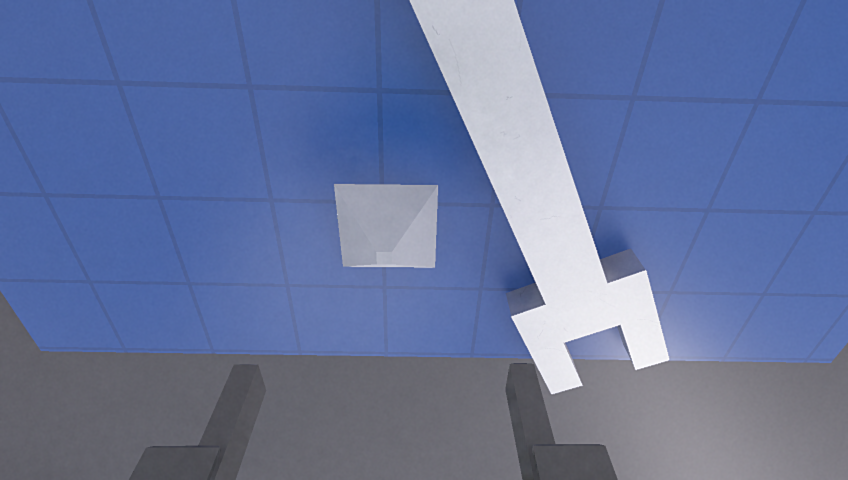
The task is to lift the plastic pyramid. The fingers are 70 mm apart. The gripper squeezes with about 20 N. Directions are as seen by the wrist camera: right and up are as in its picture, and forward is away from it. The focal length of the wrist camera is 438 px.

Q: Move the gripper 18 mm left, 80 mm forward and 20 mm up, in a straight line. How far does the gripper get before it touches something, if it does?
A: About 68 mm

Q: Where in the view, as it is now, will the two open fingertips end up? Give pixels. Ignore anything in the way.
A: (287, 279) and (436, 279)
